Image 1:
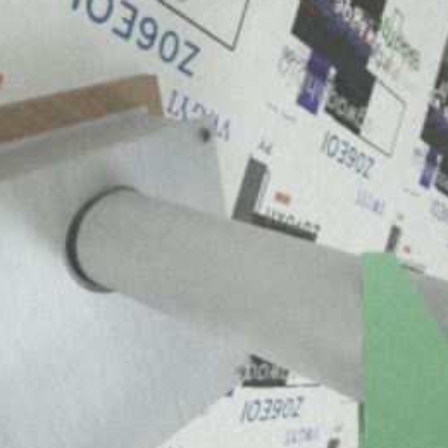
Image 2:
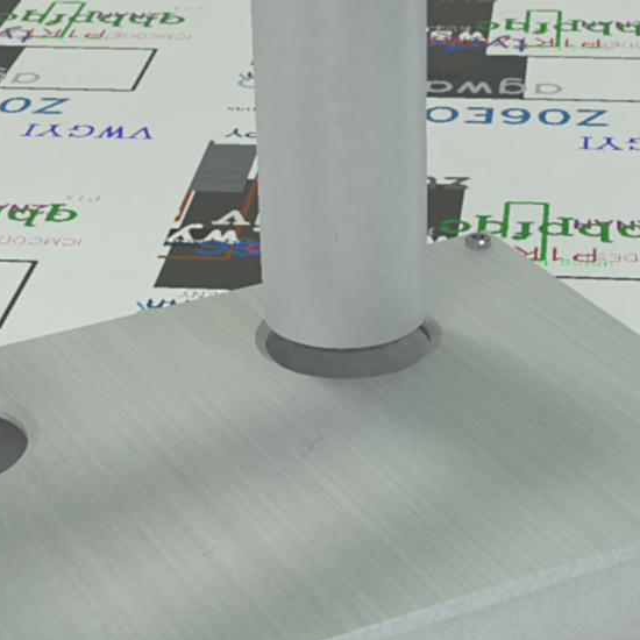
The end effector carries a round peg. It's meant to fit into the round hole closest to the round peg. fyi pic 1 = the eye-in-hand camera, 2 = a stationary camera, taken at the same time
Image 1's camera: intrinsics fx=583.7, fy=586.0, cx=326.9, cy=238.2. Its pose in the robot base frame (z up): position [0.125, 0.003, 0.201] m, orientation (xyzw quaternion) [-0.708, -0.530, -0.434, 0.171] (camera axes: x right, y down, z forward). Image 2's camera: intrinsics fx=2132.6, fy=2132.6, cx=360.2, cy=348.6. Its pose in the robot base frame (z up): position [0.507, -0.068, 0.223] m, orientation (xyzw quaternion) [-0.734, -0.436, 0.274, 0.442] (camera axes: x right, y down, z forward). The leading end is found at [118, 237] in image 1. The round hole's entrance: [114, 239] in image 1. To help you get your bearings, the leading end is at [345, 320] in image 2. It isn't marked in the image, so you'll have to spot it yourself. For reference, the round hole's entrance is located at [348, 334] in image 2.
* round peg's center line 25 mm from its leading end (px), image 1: [171, 257]
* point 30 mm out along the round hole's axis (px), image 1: [178, 263]
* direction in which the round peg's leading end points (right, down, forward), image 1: [-0.80, -0.22, 0.56]
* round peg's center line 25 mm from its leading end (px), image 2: [342, 193]
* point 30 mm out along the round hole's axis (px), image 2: [344, 182]
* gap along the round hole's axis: 2.3 mm
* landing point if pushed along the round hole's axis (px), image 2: [345, 331]
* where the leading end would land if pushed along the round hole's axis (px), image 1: [114, 236]
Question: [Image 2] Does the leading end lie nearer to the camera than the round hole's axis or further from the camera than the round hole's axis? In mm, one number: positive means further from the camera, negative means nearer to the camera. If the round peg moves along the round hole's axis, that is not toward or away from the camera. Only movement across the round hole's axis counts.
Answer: 1.2
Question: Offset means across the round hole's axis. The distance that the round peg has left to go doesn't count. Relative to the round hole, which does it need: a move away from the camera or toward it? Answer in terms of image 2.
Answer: toward
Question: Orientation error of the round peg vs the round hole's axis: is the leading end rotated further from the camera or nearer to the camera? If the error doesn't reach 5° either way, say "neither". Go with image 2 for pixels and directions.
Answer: neither
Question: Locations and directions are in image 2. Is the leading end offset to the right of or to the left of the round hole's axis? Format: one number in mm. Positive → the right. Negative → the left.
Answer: -0.4
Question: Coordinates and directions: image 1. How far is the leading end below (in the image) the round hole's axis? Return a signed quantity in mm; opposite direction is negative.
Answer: -1.1
